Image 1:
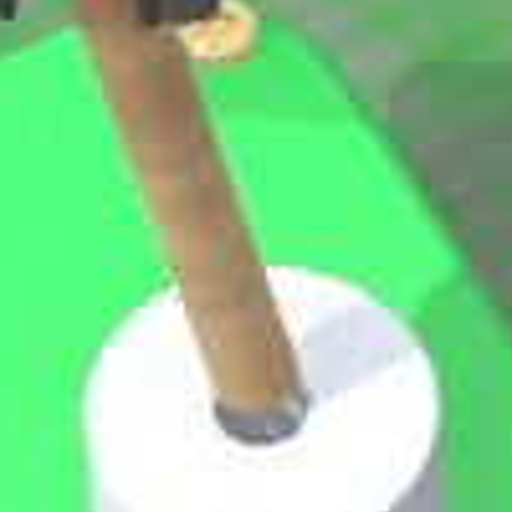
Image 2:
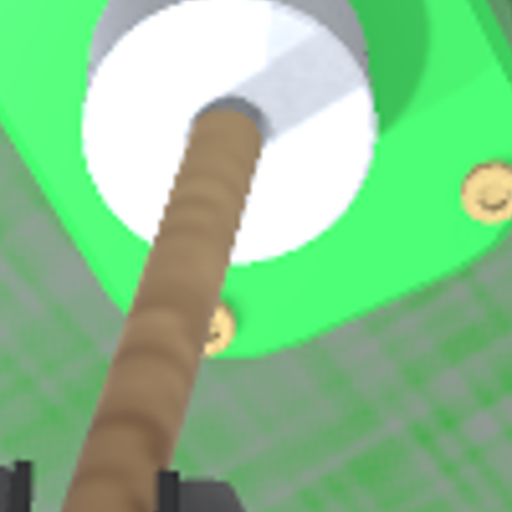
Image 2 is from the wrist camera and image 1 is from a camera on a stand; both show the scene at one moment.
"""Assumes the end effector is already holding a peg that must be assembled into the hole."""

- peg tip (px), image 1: [255, 375]
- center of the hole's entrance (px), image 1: [261, 404]
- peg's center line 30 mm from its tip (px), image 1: [142, 68]
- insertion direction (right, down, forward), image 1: [0.04, 0.60, 0.80]
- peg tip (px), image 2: [225, 142]
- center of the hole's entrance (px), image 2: [229, 135]
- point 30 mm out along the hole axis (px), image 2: [233, 362]
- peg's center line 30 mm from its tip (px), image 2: [146, 395]
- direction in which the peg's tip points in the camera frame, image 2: [0.16, -0.56, 0.81]
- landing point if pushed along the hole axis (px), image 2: [225, 129]
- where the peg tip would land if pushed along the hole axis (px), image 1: [257, 397]
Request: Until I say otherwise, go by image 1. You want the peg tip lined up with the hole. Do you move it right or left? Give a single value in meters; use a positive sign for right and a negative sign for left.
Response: 0.0002
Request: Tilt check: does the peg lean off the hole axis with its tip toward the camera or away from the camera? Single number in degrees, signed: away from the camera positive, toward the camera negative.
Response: 2
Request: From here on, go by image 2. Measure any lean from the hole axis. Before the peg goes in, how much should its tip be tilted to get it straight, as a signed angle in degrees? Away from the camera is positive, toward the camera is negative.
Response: +3°
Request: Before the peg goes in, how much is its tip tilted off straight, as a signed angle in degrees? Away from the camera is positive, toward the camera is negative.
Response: -3°
